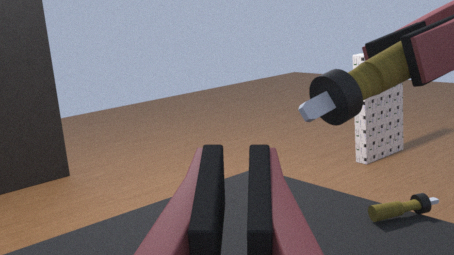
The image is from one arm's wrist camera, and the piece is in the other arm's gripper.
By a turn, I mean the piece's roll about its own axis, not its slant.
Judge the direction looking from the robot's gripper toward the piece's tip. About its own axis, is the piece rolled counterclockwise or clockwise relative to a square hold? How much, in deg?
clockwise, 19°

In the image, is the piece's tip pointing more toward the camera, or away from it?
toward

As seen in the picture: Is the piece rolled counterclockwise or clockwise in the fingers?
counterclockwise

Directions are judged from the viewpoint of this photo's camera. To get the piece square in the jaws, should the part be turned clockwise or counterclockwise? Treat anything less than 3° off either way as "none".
clockwise
